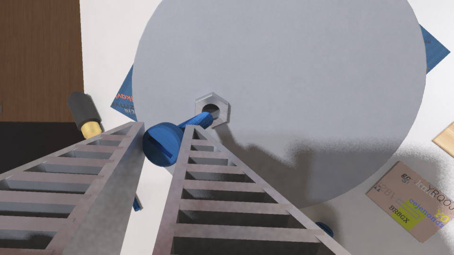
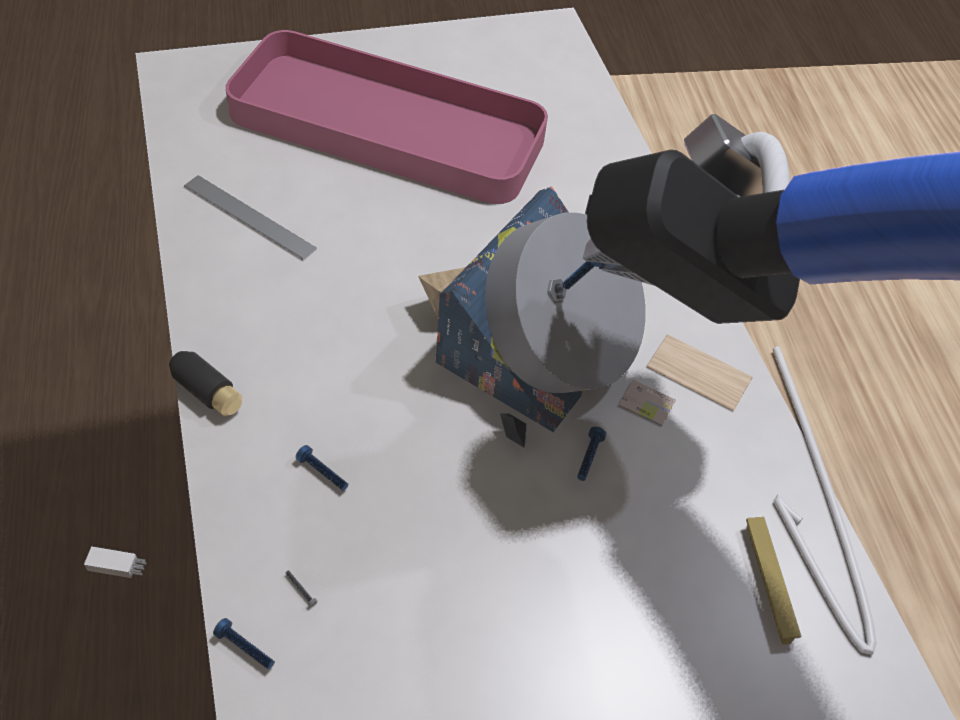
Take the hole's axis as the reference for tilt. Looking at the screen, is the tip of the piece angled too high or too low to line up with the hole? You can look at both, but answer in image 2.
Too low

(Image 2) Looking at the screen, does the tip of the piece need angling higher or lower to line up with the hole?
Higher

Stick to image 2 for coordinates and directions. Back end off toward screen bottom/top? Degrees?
Toward screen top, 19.6°

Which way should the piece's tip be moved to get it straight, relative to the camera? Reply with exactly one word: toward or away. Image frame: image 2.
toward

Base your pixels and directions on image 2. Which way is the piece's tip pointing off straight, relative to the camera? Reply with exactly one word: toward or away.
away

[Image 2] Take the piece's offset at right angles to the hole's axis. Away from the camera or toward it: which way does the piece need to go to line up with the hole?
away

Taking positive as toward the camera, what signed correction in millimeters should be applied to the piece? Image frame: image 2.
-0.7 mm

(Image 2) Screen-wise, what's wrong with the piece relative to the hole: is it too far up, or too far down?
It's too far up on the screen.

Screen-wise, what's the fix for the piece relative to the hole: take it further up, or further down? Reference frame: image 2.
Take it further down on the screen.
